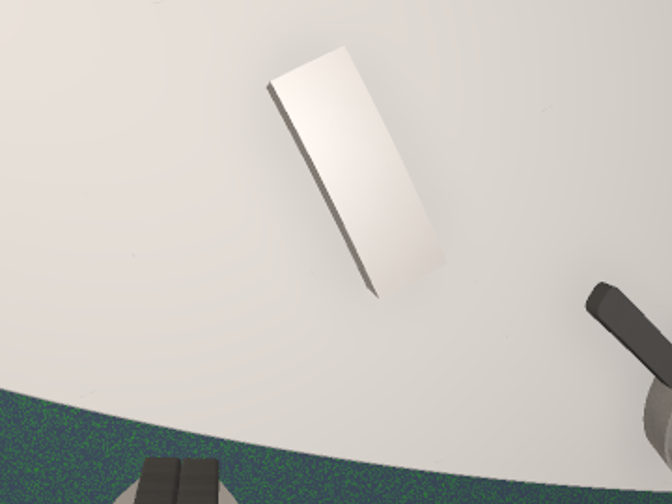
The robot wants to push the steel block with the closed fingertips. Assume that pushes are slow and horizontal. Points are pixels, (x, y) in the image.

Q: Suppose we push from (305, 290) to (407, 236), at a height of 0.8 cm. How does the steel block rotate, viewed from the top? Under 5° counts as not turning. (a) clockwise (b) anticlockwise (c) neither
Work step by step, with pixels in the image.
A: In the image, it goes mostly right.
The center of mass is at (358, 173).
The push's line passes below the center of mass.
Pushing right, below the center of mass, turns it counterclockwise.
Answer: b
